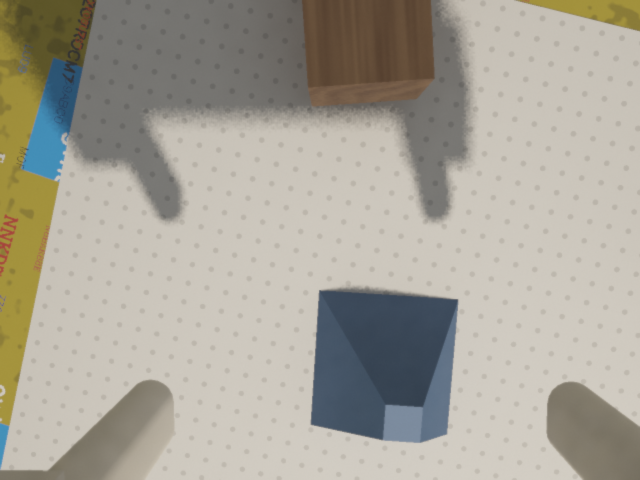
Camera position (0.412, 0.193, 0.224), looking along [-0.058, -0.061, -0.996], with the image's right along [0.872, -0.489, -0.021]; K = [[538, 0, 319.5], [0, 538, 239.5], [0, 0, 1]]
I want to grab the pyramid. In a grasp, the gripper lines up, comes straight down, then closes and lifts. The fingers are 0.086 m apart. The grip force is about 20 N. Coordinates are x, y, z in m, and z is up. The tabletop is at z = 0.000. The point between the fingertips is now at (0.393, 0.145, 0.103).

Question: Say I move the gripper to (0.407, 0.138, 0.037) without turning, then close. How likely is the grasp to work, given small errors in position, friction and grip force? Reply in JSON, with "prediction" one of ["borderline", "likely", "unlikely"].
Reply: {"prediction": "unlikely"}

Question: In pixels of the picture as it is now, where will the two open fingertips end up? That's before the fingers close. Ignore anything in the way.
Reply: (272, 338) and (517, 339)

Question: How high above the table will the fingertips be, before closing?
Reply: 0.037 m
